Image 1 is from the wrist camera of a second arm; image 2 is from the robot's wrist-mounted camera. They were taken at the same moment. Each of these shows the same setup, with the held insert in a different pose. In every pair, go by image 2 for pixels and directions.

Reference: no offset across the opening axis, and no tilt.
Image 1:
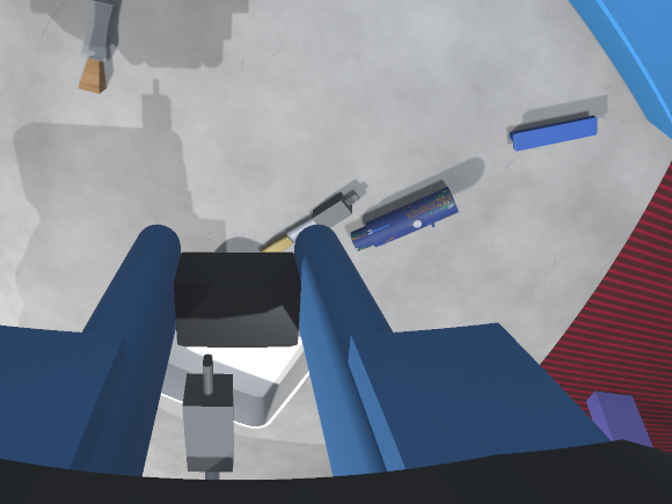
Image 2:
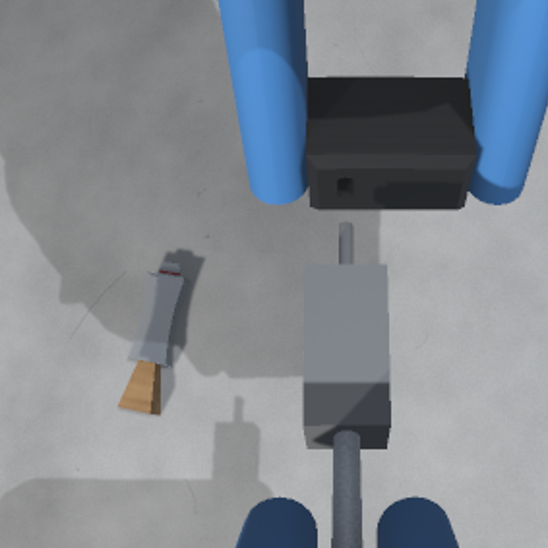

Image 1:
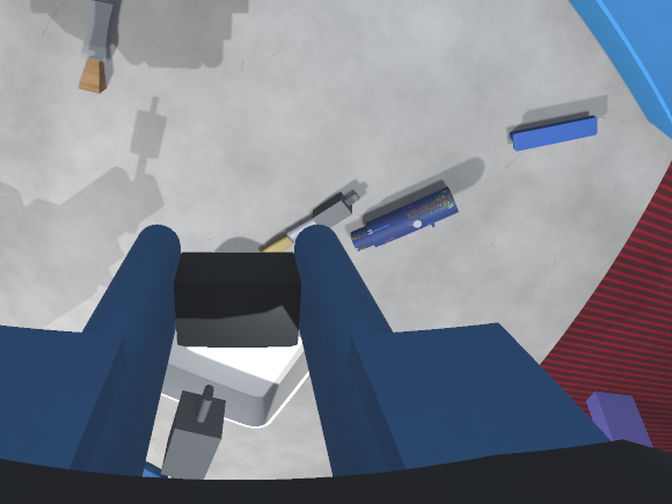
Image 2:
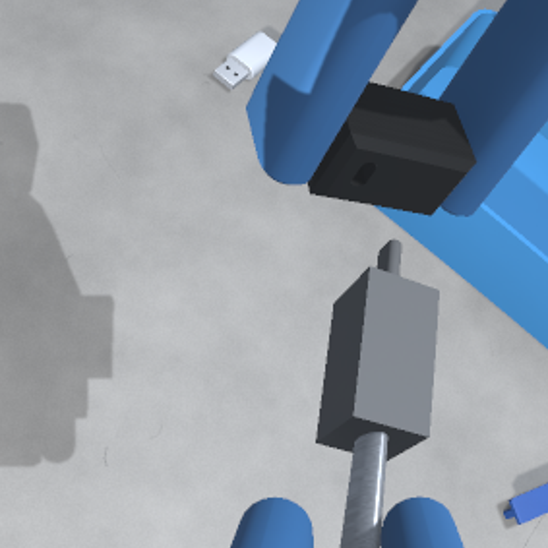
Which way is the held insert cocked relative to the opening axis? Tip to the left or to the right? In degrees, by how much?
right, 18 degrees
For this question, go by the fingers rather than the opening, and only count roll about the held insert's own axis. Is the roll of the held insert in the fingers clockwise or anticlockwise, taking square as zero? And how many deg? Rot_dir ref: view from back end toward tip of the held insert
clockwise, 25 degrees
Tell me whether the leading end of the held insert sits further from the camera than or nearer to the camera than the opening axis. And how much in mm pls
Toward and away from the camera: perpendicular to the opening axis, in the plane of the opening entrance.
nearer, 1 mm
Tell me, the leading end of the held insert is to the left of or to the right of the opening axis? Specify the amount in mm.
right, 1 mm

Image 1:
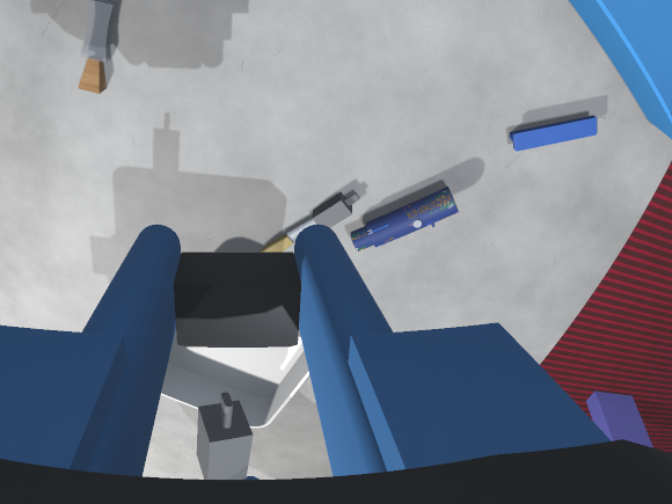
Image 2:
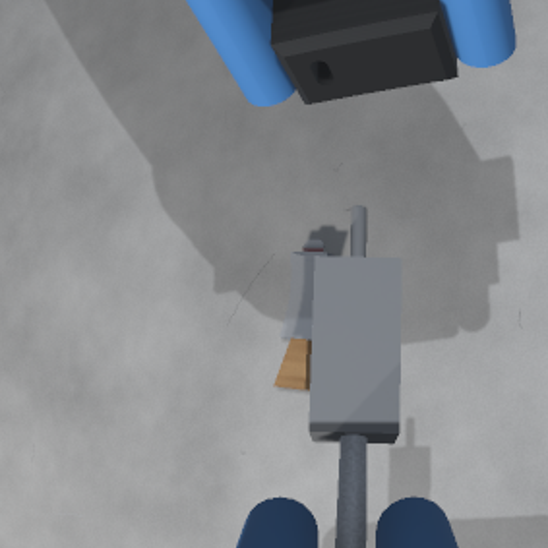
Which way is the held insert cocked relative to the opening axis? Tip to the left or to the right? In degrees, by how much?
right, 1 degree
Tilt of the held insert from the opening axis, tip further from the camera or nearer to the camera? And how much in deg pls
nearer, 9 degrees
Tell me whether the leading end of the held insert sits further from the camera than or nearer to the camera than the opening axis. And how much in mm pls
further, 3 mm
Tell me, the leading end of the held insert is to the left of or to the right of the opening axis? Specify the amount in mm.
right, 5 mm
